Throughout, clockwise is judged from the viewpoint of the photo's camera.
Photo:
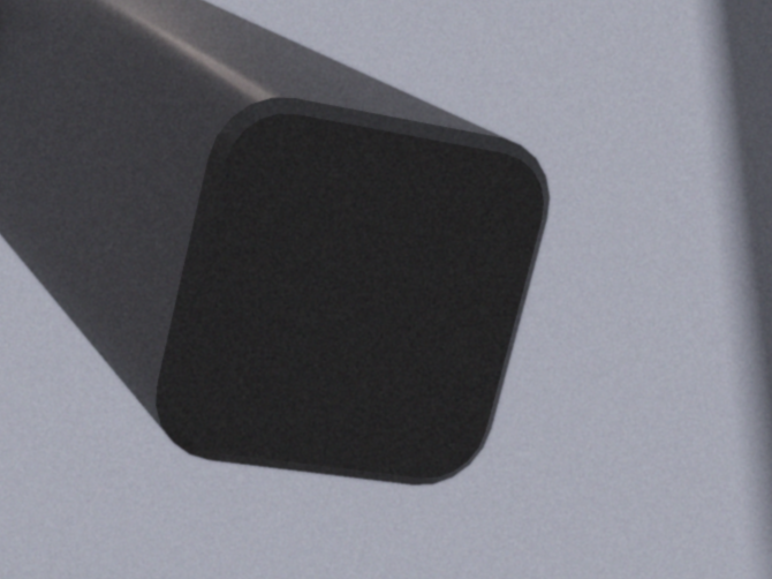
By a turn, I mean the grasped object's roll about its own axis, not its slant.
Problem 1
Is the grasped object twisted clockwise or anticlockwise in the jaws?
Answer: anticlockwise
